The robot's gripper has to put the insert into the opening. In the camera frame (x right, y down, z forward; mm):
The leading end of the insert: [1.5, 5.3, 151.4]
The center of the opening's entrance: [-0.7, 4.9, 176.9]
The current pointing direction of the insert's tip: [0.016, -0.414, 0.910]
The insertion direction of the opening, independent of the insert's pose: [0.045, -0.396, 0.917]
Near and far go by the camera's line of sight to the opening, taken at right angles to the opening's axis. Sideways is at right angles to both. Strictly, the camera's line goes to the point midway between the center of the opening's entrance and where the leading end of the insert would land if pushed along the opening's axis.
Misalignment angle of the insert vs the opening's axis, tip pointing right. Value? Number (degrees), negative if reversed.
-2

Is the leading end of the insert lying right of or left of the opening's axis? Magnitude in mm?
2 mm right

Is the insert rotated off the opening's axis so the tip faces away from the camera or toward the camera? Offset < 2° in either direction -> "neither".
neither

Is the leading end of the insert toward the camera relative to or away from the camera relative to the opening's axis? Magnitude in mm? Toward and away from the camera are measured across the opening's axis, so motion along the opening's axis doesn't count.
10 mm toward
